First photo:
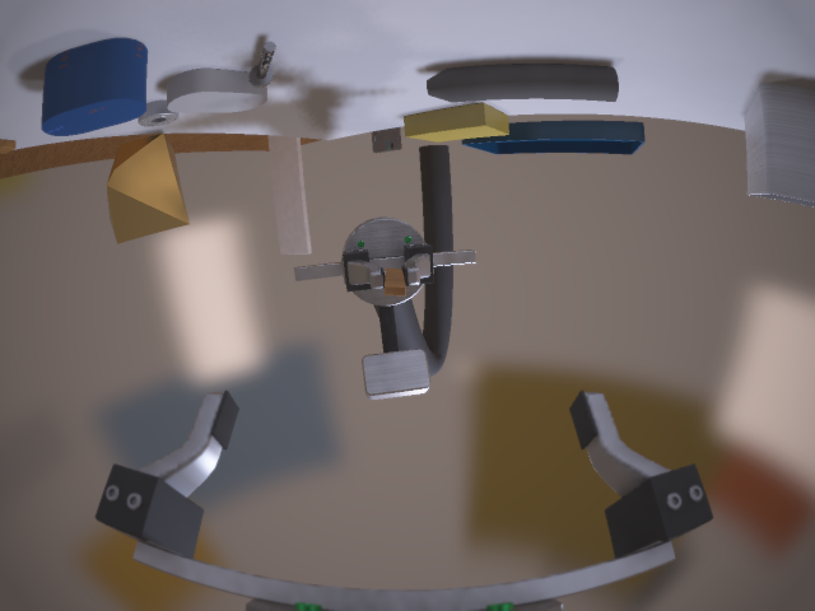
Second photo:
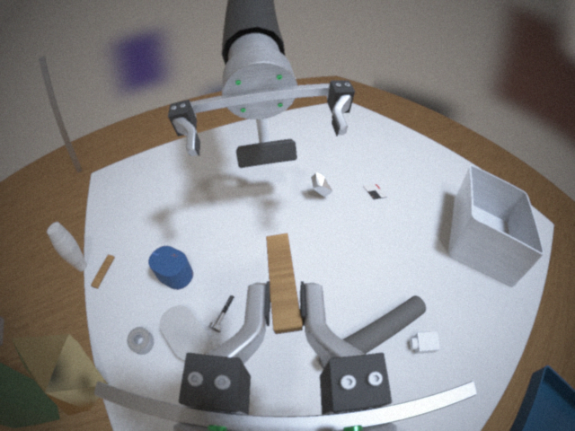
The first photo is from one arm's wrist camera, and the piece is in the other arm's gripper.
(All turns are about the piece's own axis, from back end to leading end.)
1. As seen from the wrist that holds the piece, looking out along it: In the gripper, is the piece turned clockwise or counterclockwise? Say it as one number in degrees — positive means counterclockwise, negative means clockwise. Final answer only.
7

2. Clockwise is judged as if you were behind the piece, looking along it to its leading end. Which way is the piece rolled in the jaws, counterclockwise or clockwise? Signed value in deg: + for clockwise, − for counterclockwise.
-7
